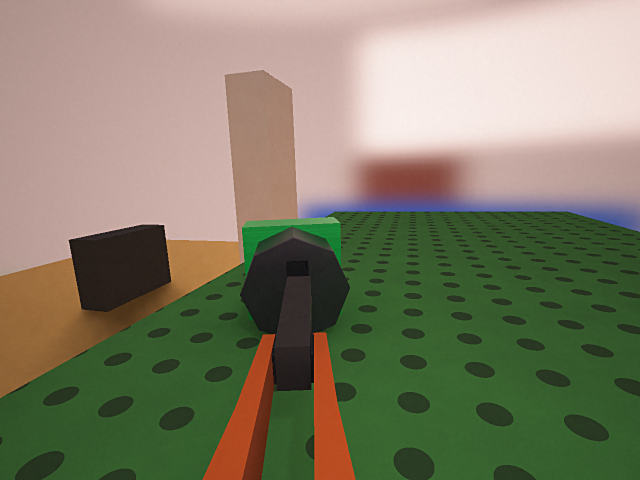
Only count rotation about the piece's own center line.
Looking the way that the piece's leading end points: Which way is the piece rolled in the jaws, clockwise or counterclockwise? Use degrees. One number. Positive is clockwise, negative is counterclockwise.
0.0

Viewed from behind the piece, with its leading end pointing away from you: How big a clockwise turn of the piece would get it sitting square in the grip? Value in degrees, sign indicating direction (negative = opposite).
0.0
